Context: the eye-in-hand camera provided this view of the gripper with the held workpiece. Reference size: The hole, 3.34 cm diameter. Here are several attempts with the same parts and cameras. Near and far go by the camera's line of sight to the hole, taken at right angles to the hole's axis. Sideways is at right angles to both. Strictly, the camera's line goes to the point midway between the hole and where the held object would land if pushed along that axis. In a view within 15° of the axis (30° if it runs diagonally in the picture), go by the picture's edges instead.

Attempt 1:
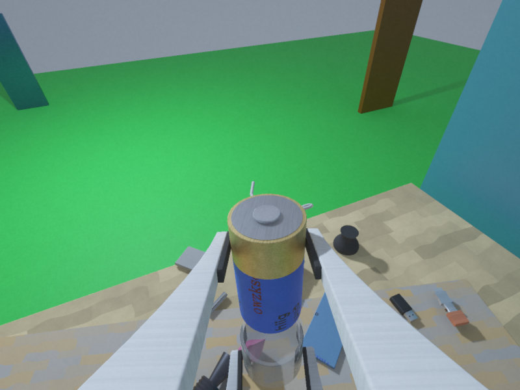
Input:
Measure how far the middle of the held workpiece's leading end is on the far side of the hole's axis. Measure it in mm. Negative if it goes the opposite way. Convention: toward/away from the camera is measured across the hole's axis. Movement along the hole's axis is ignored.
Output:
0.0
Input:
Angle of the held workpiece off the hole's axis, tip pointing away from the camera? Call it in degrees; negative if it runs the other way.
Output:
0

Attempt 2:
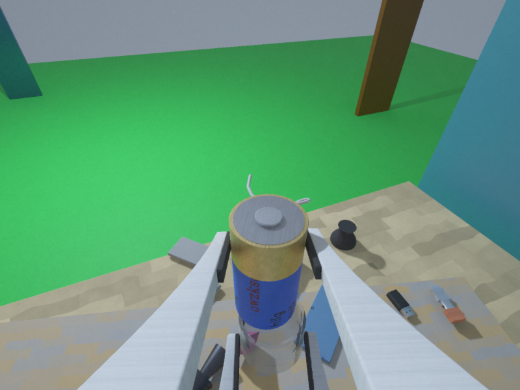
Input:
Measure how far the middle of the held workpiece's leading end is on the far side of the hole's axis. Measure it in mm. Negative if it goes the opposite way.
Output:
2.8
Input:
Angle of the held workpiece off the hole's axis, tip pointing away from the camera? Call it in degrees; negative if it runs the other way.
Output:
4

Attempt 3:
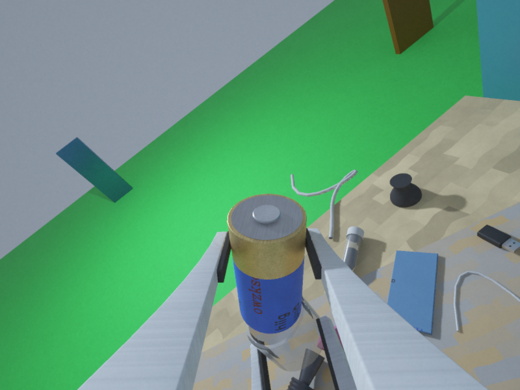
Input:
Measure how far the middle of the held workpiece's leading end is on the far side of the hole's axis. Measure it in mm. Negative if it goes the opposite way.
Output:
-1.5
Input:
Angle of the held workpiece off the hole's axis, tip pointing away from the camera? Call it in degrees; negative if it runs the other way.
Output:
18

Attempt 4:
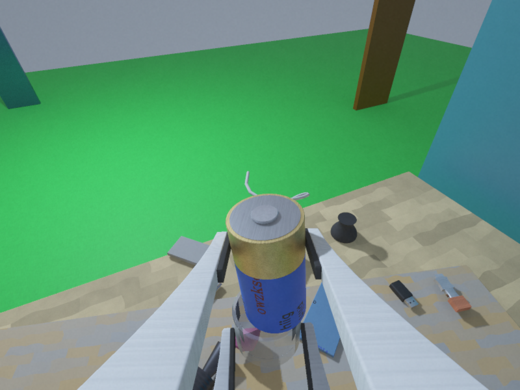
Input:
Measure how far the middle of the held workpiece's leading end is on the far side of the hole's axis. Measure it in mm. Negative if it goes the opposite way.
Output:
0.2
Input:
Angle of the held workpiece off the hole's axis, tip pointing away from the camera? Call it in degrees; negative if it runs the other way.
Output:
0

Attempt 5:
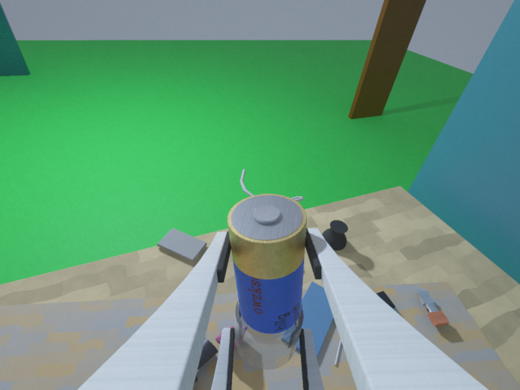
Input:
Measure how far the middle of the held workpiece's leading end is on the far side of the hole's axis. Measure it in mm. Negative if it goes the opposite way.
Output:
-0.1

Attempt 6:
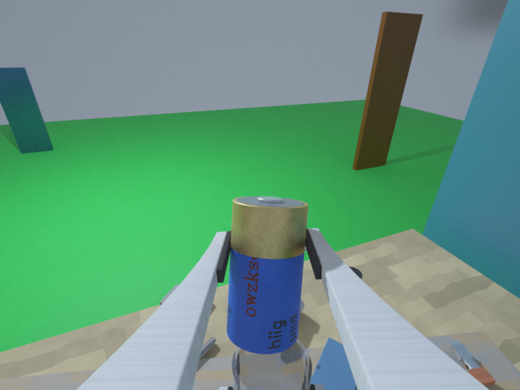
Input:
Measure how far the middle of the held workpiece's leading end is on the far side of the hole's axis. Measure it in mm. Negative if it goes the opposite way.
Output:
4.3
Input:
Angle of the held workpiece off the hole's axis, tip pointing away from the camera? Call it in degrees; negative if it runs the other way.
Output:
-16

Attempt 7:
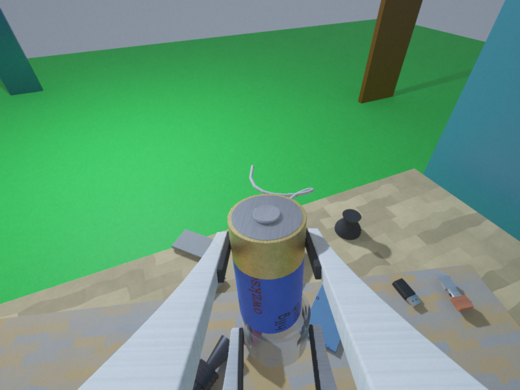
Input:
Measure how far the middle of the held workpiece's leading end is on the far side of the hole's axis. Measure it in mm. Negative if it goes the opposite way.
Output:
0.2
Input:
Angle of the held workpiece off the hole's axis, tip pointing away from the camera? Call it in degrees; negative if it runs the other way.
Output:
-2

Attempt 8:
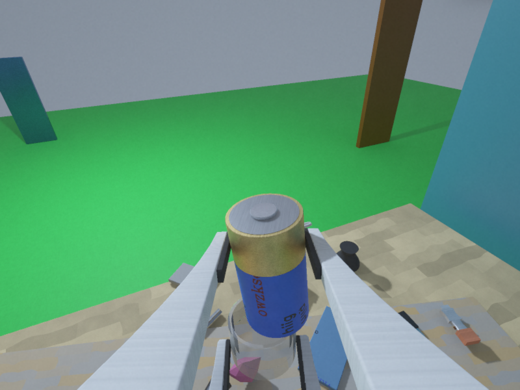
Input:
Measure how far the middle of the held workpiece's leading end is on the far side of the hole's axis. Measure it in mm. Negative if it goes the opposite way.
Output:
-2.9
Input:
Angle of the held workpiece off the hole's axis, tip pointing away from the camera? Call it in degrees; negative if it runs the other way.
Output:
3
